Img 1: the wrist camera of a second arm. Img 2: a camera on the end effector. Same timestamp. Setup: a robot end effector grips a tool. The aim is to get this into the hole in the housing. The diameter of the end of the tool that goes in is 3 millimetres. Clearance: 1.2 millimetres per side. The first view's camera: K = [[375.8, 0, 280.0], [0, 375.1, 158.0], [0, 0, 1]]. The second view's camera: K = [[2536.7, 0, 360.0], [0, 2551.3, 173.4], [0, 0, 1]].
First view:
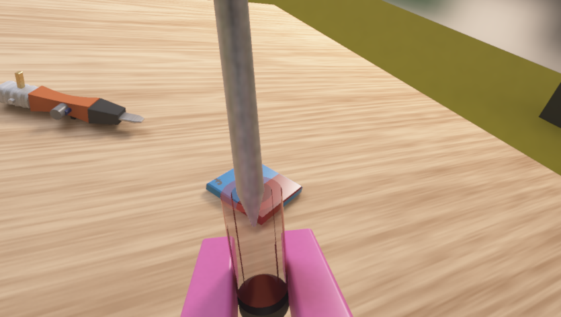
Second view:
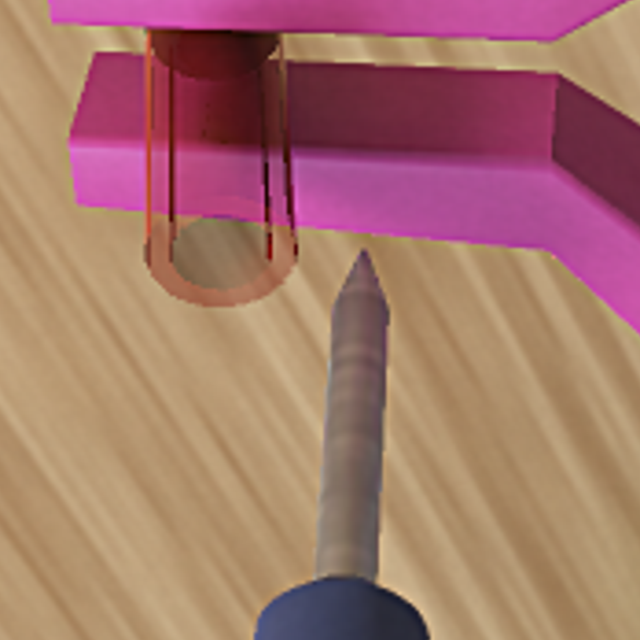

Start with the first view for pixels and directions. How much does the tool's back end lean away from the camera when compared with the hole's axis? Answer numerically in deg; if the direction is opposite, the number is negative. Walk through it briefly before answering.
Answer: Tip at (254, 225)
20 mm back along its center line: (235, 45)
If it were straight, that would be at (233, 49)
The difference has a component of 5.4 px away from the camera
At about 2.65 px/mm, that's 5.4 / 2.65 = 2.0 mm
Its back end leans asin(2.0 / 20) = 6° that way, so its tip points towards the camera
So: 6

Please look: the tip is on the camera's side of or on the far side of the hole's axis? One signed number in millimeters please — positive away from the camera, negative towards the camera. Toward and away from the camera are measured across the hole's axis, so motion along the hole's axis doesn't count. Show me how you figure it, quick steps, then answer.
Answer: The first view: tip at (254, 225), hole at (251, 192)
The second view: tip at (363, 252), hole at (221, 252)
Let g be the gap along the axis, d the offset away from the first view's camera, and s the offset to the right in the first view
s ≈ -0.1 mm
In the first view it looks -3.8 mm out along the axis: 0.82 g + 0.57 d = -3.8
In the second view it looks 7.7 mm across the axis (right is positive): -1.0 d - 0.07 s = 7.7
Solving: g = 0.7 mm, d = -7.7 mm
So: -7.7

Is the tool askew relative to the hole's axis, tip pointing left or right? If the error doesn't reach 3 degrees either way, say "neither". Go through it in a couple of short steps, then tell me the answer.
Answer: Tip at (254, 225)
20 mm back along its center line: (235, 45)
If it were straight, that would be at (233, 49)
The difference has a component of 2.3 px right
At about 11.15 px/mm, that's 2.3 / 11.15 = 0.2 mm
Its back end leans asin(0.2 / 20) = 1° that way, so its tip points left
So: neither

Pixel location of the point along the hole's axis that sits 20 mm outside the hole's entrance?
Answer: (233, 39)

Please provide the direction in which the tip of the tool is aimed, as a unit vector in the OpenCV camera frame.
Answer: [0.06, 0.91, 0.41]

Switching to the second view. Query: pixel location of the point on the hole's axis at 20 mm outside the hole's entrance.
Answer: (230, 537)

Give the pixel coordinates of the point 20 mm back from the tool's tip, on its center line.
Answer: (347, 537)

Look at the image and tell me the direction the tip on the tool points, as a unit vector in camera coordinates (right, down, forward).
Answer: [0.04, -0.66, 0.75]

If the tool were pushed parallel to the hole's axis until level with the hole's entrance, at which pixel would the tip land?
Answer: (363, 242)

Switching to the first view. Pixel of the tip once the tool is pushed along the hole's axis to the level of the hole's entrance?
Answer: (254, 230)
